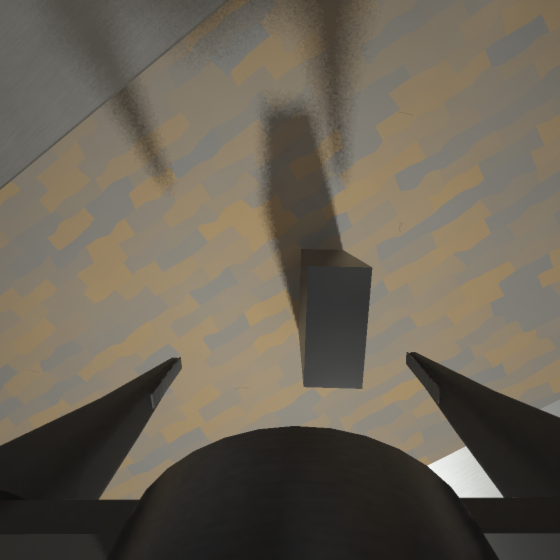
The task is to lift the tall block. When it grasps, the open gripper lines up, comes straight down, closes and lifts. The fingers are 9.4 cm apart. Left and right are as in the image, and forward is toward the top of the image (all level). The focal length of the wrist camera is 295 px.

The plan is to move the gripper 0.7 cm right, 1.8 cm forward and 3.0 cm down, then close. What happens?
It's held firmly, and lifts cleanly.

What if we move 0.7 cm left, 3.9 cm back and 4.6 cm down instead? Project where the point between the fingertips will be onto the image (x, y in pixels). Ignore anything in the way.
[278, 382]

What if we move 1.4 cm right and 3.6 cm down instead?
[316, 328]
